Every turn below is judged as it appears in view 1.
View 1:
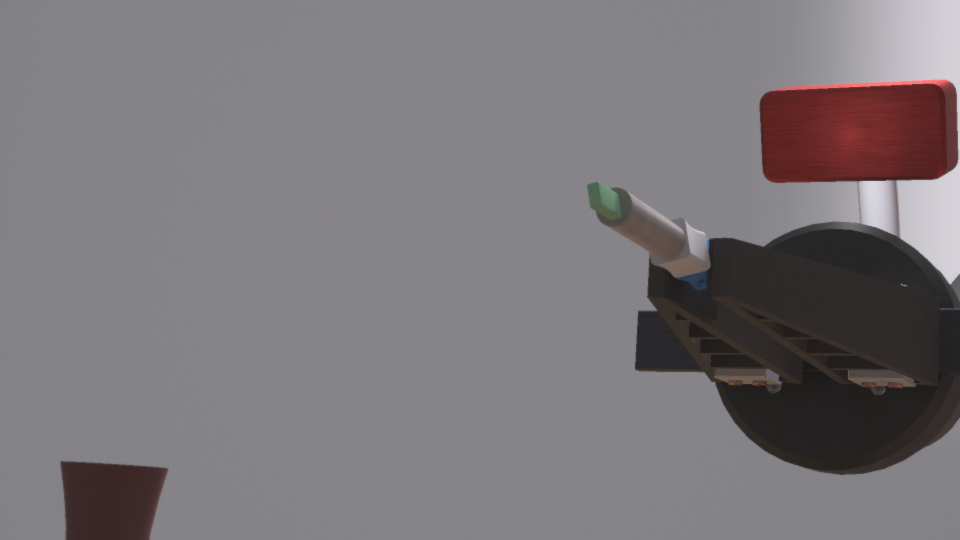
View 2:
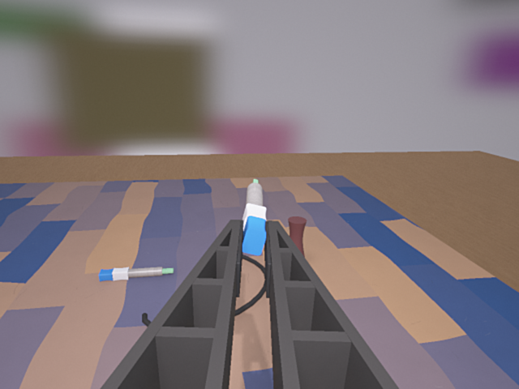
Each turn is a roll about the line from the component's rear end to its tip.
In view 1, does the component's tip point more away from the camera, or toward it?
Toward
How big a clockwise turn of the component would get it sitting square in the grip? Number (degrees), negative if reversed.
12.9
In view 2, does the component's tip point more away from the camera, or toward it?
Away
